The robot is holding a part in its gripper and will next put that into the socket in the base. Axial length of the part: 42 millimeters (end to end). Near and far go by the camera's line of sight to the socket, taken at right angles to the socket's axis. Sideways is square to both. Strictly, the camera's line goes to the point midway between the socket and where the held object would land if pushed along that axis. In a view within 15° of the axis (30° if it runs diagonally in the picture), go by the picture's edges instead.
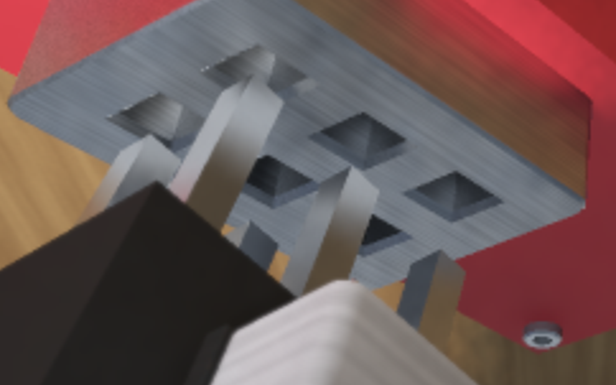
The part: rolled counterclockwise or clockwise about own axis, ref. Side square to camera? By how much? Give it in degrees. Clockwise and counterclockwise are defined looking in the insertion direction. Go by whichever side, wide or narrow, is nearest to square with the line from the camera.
Clockwise, 31°
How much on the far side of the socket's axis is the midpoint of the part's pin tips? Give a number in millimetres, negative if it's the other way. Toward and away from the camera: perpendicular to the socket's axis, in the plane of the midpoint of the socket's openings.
0
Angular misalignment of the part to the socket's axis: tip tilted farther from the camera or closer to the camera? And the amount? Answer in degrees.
Farther, 15°
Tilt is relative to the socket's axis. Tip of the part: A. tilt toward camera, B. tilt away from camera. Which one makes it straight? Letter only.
A
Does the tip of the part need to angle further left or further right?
Further left
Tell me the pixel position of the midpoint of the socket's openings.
(316, 162)
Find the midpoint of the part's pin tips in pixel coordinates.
(299, 214)
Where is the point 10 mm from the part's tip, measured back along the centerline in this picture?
(264, 297)
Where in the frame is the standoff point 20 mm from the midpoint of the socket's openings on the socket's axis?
(270, 367)
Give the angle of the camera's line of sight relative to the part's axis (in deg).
46°
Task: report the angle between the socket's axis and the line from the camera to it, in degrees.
59°
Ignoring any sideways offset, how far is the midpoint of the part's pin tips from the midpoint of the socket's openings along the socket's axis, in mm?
6 mm
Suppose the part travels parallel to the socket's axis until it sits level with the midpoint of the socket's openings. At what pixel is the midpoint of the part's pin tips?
(312, 159)
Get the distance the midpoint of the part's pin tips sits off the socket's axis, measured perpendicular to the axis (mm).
1 mm
